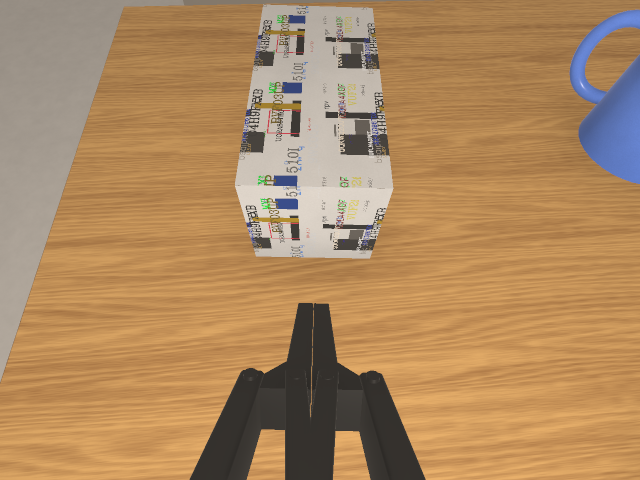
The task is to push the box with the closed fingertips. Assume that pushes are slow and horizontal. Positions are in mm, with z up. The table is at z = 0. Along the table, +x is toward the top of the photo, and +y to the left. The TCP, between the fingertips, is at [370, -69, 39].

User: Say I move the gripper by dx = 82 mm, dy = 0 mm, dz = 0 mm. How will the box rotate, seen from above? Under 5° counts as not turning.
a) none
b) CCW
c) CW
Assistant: a

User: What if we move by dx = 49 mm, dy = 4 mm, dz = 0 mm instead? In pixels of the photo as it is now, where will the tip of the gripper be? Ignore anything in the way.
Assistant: [306, 231]

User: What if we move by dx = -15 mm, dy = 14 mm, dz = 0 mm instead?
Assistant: [282, 350]

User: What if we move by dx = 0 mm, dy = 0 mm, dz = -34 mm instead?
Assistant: [312, 336]

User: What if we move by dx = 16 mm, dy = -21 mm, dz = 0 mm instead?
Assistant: [355, 287]
